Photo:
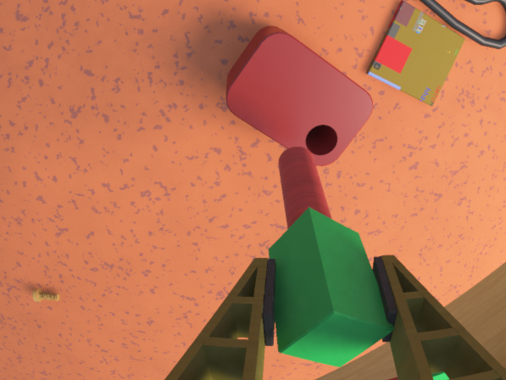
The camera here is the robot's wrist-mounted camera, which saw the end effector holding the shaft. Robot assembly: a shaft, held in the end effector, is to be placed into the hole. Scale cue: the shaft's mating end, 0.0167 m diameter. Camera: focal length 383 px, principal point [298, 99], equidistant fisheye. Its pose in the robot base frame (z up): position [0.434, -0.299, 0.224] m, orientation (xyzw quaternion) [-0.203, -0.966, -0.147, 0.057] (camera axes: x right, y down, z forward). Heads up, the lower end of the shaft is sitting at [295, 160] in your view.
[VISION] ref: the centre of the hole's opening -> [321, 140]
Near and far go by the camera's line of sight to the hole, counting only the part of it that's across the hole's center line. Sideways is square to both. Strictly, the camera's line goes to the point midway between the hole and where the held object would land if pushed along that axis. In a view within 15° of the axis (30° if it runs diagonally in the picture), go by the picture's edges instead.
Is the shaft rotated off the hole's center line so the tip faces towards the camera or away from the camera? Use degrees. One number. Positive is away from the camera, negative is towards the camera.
-5
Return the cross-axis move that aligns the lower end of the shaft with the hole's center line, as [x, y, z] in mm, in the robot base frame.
[-16.2, 5.9, 0.0]
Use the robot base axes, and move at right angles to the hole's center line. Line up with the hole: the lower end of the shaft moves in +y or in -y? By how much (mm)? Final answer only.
+y, 6 mm
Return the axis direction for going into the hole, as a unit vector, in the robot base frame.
[0.00, 0.00, -1.00]
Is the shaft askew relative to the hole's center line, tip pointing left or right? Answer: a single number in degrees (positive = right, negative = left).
6
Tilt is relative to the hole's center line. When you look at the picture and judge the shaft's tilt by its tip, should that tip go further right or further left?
The tip should go further left.
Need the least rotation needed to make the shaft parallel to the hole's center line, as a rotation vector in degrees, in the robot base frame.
[5, -5, 0]
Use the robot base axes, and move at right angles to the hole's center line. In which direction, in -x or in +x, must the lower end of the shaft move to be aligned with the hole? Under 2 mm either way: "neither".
-x
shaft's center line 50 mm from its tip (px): [311, 231]
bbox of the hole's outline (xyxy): [305, 124, 337, 155]
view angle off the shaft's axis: 32°
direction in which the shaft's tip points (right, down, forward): [-0.12, -0.38, 0.92]
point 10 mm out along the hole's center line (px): [326, 147]
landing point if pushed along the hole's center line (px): [289, 143]
